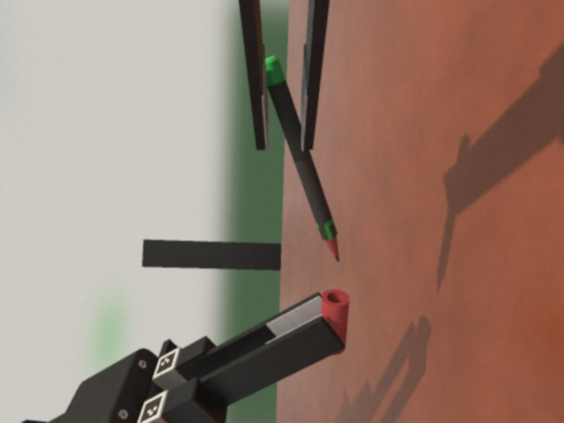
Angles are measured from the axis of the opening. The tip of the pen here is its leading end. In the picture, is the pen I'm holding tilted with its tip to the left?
No
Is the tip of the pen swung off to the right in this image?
Yes.
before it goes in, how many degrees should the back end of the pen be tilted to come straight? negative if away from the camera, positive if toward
-3.6°
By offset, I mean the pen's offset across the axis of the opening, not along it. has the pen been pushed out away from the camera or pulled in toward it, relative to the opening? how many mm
pulled in toward the camera, 3.1 mm
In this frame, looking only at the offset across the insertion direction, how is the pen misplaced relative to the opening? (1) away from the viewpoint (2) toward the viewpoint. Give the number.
2
